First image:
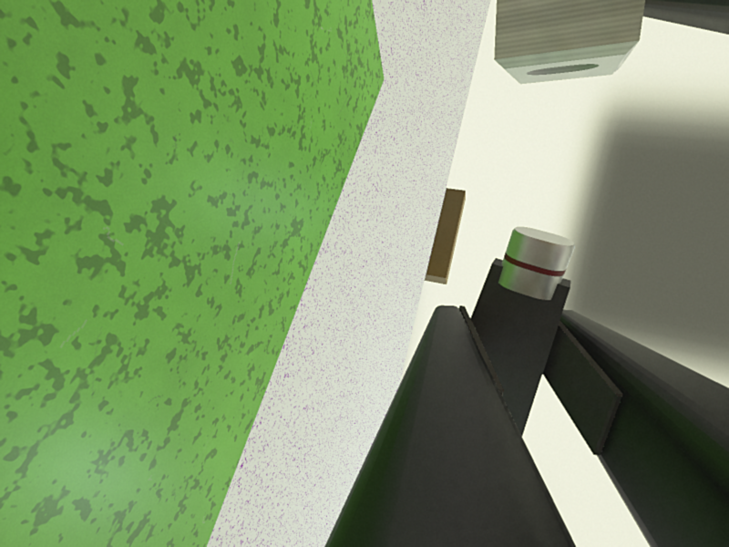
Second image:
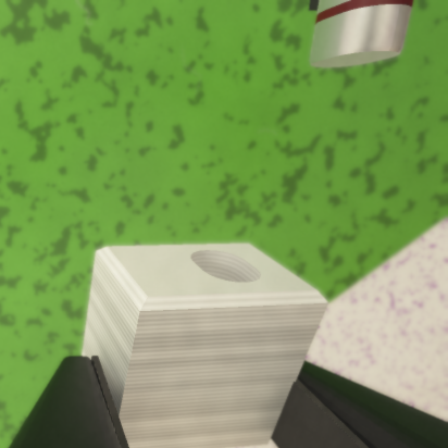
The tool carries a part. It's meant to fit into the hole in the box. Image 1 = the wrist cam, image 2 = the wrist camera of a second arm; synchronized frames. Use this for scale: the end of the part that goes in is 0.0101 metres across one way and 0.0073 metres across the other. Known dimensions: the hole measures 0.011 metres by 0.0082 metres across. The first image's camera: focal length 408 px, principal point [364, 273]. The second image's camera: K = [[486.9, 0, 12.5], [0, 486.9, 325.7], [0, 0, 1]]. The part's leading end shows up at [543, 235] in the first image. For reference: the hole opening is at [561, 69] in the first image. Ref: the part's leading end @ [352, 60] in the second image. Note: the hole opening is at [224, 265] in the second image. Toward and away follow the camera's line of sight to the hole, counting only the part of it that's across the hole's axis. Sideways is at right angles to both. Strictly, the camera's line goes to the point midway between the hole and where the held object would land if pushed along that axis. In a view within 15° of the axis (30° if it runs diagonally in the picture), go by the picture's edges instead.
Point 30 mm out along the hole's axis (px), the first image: [546, 244]
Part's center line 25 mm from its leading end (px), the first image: [500, 358]
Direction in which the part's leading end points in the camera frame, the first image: [0.16, -0.90, -0.39]
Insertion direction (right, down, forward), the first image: [-0.05, -0.95, -0.30]
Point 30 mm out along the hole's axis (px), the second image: [295, 19]
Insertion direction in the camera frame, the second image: [-0.04, 0.85, 0.52]
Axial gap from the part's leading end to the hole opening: 26 mm
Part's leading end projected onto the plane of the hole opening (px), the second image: [280, 263]
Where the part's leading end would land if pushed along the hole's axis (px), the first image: [558, 61]

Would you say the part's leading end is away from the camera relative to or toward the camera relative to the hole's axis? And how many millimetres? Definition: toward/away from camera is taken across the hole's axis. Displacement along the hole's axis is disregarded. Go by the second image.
Away, 6 mm

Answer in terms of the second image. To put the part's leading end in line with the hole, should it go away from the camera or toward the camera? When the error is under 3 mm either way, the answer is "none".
Toward

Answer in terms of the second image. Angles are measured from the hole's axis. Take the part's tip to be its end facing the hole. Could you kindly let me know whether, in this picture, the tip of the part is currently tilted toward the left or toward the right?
The tip is tilted toward the right.

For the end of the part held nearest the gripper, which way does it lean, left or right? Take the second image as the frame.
left

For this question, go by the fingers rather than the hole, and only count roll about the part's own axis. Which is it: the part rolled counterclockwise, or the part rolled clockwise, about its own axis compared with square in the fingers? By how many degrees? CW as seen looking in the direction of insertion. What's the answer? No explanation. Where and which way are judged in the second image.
Counterclockwise, 27 deg

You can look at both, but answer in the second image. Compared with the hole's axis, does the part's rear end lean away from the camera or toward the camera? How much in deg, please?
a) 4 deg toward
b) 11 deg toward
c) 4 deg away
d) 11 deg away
d

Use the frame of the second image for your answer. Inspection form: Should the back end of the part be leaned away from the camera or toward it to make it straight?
The back end should be leaned 11° toward the camera.

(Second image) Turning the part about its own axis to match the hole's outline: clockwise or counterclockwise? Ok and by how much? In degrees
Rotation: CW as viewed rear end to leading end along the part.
Clockwise, 1 deg

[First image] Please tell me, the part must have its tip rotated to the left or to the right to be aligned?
To the left.

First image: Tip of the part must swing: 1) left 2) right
1
